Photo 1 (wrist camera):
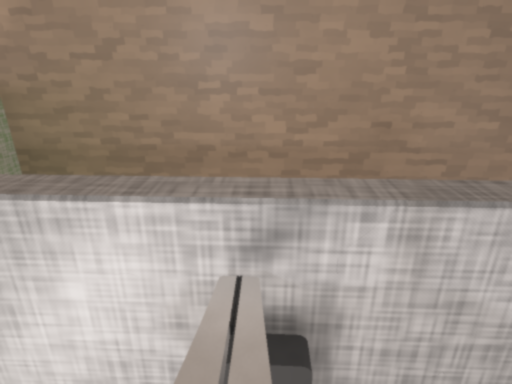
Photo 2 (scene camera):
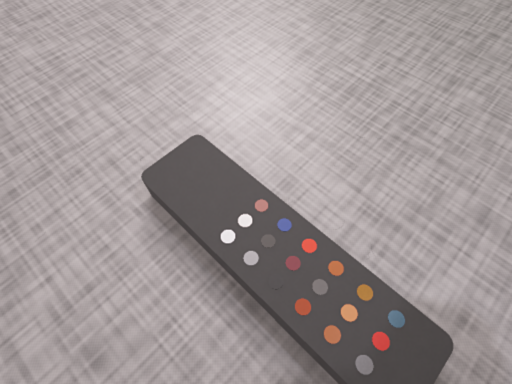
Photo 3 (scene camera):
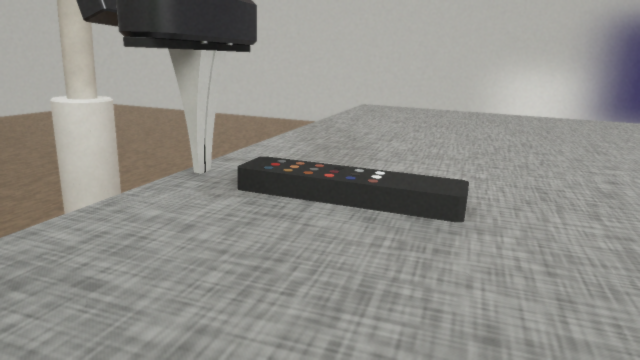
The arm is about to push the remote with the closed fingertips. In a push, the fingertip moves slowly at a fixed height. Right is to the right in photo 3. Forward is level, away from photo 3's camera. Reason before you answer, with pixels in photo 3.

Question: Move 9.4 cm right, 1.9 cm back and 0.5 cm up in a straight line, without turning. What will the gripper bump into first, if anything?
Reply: Path of the gripper's tip: [202, 172] to [320, 176]
Height above the table: 0.7 cm to 1.2 cm
After 3.4 cm, a finger hits the remote at [242, 163].
Answer: The remote
